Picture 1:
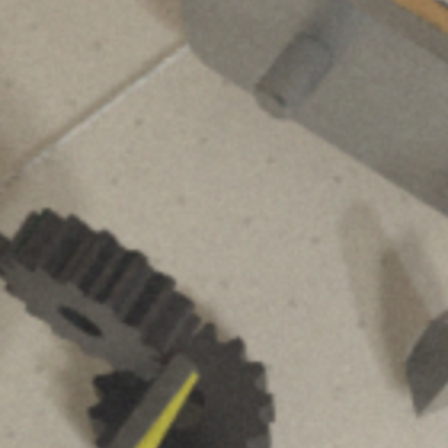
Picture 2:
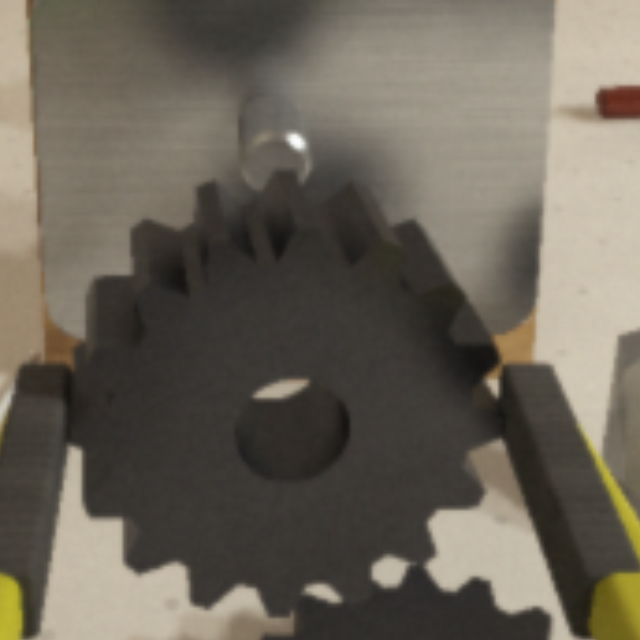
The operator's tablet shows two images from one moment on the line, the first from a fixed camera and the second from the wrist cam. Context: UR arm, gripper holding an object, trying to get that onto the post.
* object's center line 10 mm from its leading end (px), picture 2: (284, 400)
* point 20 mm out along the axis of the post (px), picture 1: (225, 162)
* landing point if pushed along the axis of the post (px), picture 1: (256, 95)
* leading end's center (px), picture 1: (114, 271)
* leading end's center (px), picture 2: (271, 352)
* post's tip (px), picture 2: (276, 165)
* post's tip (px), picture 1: (270, 106)
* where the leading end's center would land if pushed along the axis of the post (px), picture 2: (252, 160)

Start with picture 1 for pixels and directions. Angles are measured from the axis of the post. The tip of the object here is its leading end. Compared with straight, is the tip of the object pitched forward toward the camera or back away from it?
The tip is pitched back away from the camera.

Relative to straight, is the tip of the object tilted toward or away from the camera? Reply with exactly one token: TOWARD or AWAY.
AWAY

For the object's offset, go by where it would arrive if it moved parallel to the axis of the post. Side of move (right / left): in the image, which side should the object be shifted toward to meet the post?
Right

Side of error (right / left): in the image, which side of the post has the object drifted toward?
Left
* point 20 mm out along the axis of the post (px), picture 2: (283, 215)
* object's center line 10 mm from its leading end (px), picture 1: (93, 303)
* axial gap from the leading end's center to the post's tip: 61 mm
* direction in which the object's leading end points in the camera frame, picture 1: [0.50, -0.82, 0.28]

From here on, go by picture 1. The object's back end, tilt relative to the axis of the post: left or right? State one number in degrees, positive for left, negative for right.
-5.1
